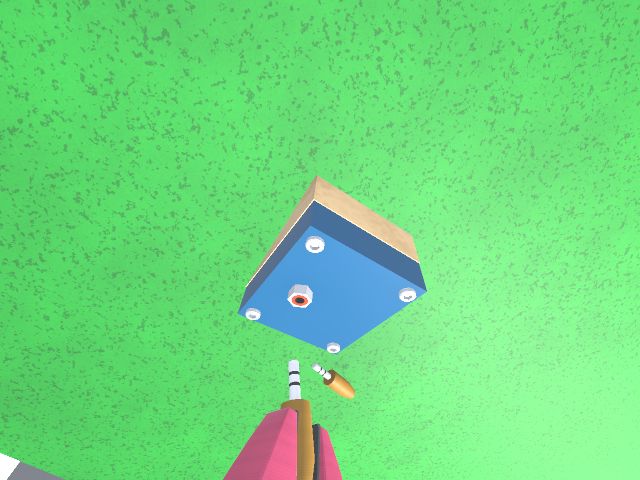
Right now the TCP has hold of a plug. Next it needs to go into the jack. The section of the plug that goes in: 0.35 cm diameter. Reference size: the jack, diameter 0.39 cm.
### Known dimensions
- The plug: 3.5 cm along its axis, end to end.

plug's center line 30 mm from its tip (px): (298,469)
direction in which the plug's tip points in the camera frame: [-0.11, -0.66, 0.74]
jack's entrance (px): (299,300)
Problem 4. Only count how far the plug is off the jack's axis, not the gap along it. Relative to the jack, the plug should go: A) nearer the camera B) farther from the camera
A
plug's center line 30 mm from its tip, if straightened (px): (279,468)
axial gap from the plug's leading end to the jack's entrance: 23.6 mm
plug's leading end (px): (293,361)
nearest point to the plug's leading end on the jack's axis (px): (291,356)
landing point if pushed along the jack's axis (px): (301,305)
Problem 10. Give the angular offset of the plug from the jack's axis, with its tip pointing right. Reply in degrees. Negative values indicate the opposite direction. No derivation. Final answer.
-10
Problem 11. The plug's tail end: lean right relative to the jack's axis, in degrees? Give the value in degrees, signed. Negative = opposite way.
10
